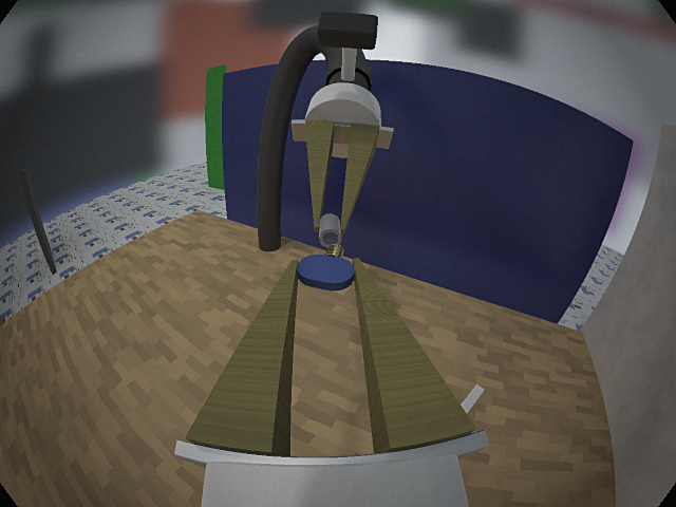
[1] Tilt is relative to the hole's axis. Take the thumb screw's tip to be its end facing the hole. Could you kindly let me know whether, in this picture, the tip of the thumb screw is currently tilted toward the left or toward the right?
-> The tip is tilted toward the right.
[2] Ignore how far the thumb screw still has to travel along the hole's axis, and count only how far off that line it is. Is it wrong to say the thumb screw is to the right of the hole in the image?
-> No
